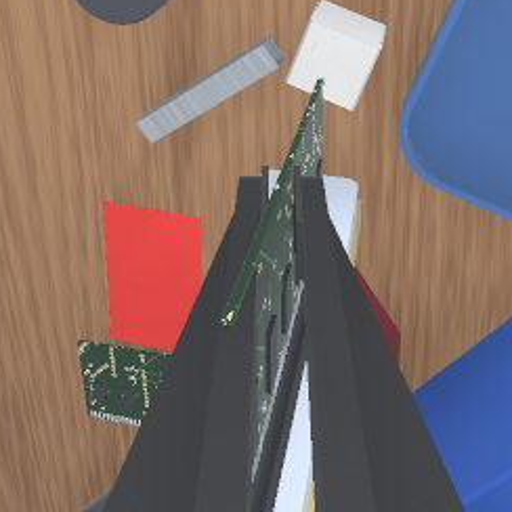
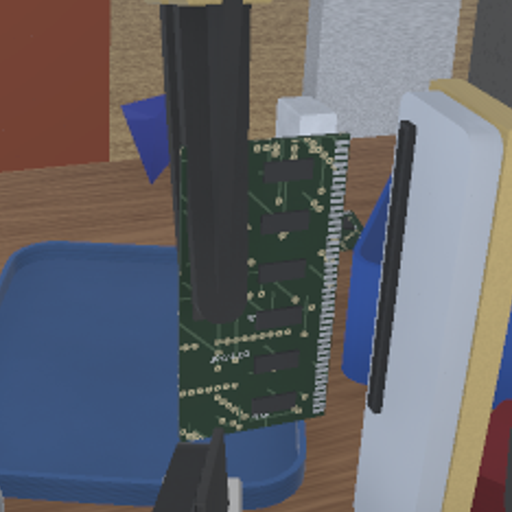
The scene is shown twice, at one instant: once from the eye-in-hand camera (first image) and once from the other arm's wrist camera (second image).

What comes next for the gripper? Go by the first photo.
It's lined up and straight, so guide it straight in.
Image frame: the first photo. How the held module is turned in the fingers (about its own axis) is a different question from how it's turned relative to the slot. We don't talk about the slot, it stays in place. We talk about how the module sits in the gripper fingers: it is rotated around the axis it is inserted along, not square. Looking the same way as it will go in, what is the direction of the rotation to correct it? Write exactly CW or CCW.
CCW
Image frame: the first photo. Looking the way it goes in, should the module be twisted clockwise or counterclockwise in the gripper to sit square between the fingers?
It should be twisted counterclockwise in the gripper.
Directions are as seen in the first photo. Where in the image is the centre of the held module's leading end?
[287, 335]
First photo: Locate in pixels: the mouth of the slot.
[287, 387]
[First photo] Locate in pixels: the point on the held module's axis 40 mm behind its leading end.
[288, 176]
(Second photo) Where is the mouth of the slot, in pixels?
[385, 278]
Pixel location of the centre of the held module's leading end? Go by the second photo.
[335, 284]
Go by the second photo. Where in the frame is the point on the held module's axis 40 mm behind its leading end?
[191, 304]
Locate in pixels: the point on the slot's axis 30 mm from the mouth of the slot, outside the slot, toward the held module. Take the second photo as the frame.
[283, 292]
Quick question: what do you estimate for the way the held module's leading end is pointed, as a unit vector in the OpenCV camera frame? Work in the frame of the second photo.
[0.90, -0.09, 0.42]
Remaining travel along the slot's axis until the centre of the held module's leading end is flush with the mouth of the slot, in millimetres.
14.9 mm
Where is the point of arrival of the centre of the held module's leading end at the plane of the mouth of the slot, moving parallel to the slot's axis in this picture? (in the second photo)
[385, 277]
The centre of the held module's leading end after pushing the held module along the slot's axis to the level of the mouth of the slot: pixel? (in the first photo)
[286, 388]
